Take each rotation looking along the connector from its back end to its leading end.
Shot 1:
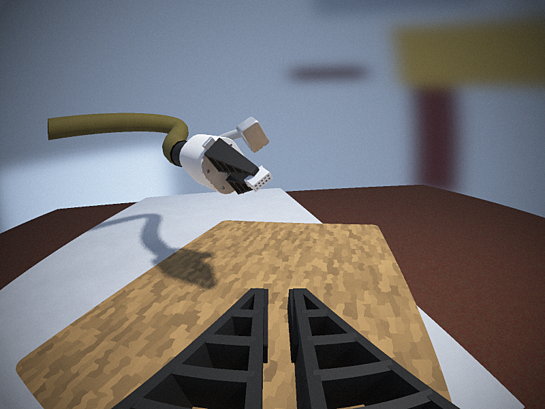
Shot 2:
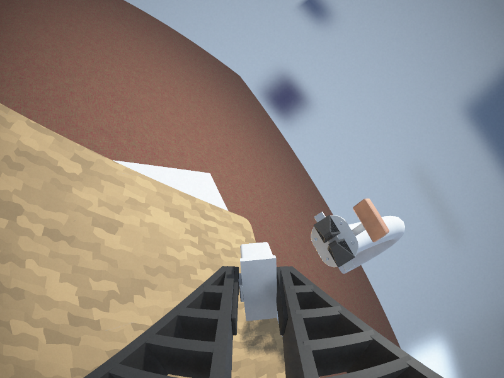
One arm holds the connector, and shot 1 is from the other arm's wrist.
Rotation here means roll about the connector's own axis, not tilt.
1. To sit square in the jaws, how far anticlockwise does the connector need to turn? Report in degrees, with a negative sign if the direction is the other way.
-5
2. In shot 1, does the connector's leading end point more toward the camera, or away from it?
Toward
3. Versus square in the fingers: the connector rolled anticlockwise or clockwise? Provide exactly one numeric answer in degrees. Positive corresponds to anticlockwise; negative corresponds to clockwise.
5
